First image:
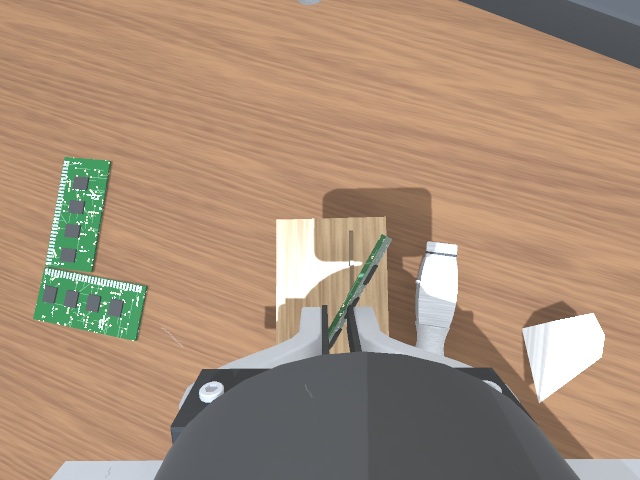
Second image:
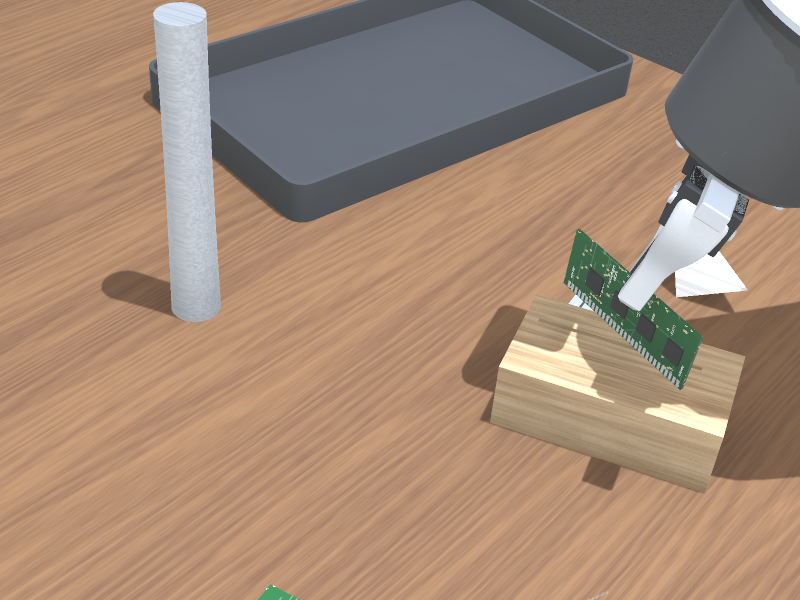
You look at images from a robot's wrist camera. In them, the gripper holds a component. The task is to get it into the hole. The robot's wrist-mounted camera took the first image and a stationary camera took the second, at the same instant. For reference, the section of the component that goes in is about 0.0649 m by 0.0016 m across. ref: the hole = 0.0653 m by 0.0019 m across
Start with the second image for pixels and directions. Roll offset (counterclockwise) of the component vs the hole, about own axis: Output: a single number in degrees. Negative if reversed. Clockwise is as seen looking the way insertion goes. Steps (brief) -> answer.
Across its leading end, its midline runs from (566, 284) to (679, 387)
Matched to the hole, that would run from (544, 307) to (700, 361)
So it's rolled about 30° clockwise
So: -30
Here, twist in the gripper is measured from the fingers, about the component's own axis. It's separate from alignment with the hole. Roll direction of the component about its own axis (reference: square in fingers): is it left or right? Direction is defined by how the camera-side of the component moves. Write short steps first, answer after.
Across its leading end, its midline runs from (566, 284) to (679, 387)
Square in the fingers, that would run from (544, 306) to (699, 362)
So it's rolled about 30° left
So: Left
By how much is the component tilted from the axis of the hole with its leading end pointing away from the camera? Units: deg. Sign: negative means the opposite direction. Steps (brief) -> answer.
If it were straight, the component would be seen about 51° from end-on
It's seen about 43° from end-on
Its tail end leans 51 - 43 = 8° towards the camera, so its leading end points away from the camera
So: 8
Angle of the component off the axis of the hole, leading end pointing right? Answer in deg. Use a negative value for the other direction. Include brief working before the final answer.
Leading end at (621, 334)
10 mm back along its center line: (626, 317)
If it were straight, that would be at (625, 314)
The difference has a component of 1.3 px right
At about 2.68 px/mm, that's 1.3 / 2.68 = 0.5 mm
Its tail end leans asin(0.5 / 10) = 3° that way, so its leading end points left
So: -3
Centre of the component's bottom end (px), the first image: (351, 307)
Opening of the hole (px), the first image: (352, 306)
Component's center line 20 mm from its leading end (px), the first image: (341, 316)
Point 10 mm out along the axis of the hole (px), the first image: (350, 309)
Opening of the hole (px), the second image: (618, 344)
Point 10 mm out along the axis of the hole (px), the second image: (623, 324)
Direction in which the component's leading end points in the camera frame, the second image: [-0.07, 0.67, 0.74]
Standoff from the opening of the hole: 5.0 mm
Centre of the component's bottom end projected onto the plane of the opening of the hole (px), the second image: (618, 343)
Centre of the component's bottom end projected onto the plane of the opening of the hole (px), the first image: (352, 306)
